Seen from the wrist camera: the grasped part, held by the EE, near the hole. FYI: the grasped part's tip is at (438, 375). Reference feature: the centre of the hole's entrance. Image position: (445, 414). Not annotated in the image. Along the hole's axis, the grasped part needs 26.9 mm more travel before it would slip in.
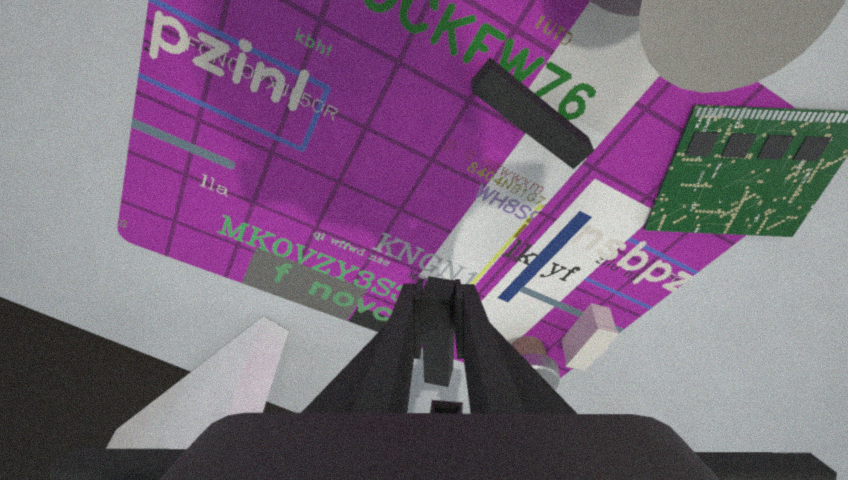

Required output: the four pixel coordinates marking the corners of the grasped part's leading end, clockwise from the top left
(429, 363), (453, 367), (448, 387), (423, 382)
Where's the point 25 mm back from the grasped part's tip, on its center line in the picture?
(438, 336)
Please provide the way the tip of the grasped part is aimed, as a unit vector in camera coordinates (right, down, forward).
[0.01, 0.78, 0.63]
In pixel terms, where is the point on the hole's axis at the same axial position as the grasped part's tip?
(444, 376)
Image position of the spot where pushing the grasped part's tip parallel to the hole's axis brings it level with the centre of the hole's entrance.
(440, 412)
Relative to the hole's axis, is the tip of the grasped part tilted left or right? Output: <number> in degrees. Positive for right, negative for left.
-2
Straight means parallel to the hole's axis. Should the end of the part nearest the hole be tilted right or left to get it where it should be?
right
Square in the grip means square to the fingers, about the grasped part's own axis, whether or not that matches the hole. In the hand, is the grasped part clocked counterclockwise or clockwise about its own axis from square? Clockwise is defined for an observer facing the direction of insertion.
Clockwise
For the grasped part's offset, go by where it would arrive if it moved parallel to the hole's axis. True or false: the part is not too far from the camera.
False
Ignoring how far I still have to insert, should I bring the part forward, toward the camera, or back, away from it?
I should bring it forward.
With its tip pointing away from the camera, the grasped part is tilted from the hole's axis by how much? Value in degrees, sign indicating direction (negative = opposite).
2
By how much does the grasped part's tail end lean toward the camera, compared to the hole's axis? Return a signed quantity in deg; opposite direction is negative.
2
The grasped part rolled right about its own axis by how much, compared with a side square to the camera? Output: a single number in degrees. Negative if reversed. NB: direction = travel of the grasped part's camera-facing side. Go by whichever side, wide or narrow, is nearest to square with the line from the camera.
-13
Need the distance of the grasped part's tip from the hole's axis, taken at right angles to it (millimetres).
2.4
